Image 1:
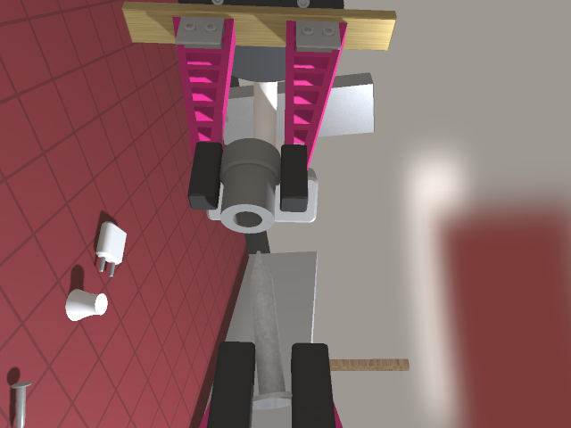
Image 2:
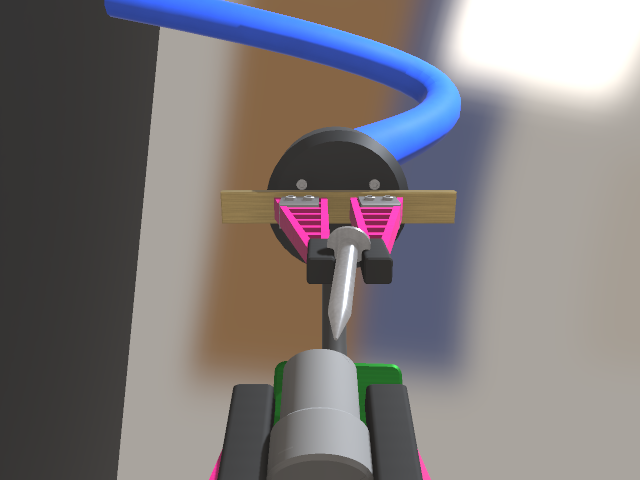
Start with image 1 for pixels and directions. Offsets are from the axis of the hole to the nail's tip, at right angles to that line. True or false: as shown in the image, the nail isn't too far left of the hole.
True
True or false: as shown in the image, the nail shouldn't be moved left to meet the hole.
False
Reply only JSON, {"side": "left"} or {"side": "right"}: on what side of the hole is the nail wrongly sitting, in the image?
{"side": "right"}
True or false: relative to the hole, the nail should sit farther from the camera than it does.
True
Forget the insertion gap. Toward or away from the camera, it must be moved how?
Away from the camera
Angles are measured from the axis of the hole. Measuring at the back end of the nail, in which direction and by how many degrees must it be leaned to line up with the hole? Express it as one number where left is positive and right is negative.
+7°
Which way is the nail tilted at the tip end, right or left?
Left
